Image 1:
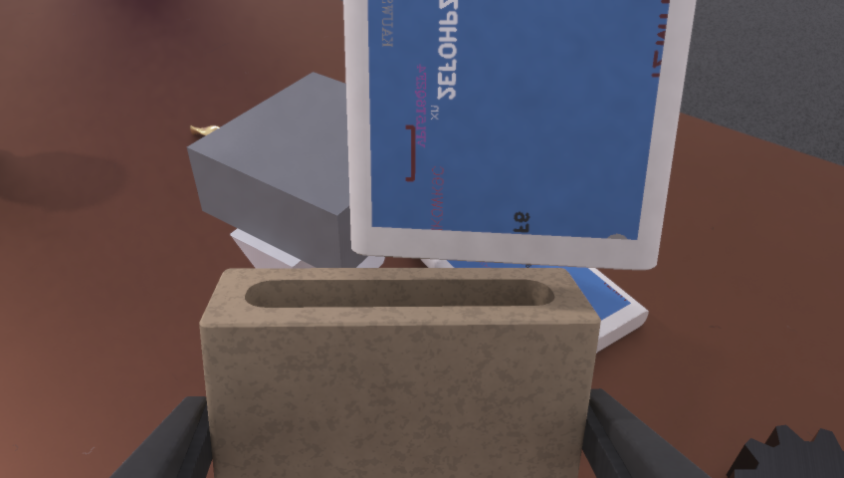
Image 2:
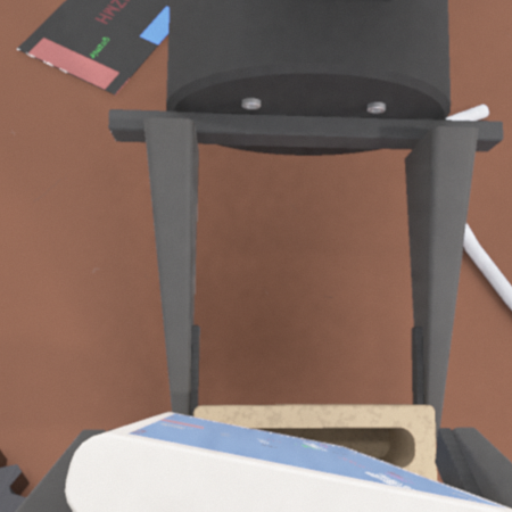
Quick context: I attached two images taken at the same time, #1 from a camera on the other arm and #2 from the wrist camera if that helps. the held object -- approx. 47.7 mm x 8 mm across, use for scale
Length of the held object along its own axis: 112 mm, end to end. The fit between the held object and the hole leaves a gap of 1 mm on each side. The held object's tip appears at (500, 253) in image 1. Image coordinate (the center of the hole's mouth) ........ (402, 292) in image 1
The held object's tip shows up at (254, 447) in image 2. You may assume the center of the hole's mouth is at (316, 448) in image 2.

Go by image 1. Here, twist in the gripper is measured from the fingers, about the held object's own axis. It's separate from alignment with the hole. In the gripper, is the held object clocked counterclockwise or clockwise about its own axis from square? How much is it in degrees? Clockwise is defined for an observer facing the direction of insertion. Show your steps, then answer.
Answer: Across its leading end, its midline runs from (353, 245) to (654, 261)
Square in the fingers, that would run from (349, 257) to (645, 250)
So it's rolled about 11° clockwise
Final answer: clockwise, 11°
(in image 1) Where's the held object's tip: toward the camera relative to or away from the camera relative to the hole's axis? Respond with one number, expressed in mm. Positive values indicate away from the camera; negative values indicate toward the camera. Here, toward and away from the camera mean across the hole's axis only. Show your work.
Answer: Leading end at (500, 253), hole at (402, 292)
Gap along the axis ≈ 7.2 mm
Pushed straight in, it lands at (497, 294)
Its miss has a component of 3.7 px away from the camera
Scale that way ≈ 2.7 px/mm
Offset = 3.7 / 2.7 = 1.4 mm
Final answer: 1.4
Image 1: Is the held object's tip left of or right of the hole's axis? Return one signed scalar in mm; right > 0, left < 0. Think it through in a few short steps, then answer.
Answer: Leading end at (500, 253), hole at (402, 292)
Gap along the axis ≈ 7.2 mm
Pushed straight in, it lands at (497, 294)
Its miss has a component of 94.6 px right
Scale that way ≈ 6.17 px/mm
Offset = 94.6 / 6.17 = 15.3 mm
Final answer: 15.3
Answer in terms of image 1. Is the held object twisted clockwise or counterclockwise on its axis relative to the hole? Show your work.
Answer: Across its leading end, its midline runs from (353, 245) to (654, 261)
Matched to the hole, that would run from (349, 257) to (645, 250)
So it's rolled about 11° clockwise
Final answer: clockwise
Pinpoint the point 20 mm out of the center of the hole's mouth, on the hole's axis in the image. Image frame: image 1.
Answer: (405, 172)
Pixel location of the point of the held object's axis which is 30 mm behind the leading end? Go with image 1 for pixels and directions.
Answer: (511, 59)
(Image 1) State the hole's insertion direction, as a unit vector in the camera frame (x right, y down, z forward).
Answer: [-0.04, 0.93, 0.37]
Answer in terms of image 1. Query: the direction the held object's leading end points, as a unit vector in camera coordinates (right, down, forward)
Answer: [-0.01, 0.93, 0.37]
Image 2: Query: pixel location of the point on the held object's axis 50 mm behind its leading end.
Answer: (270, 464)
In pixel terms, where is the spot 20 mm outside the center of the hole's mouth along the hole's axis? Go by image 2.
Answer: (326, 454)
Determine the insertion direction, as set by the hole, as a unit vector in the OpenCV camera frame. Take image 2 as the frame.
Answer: [-0.09, 0.20, 0.98]
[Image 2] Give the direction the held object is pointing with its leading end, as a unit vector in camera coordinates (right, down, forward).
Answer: [-0.12, 0.20, 0.97]
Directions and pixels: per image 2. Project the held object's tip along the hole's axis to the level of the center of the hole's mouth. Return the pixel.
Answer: (253, 445)
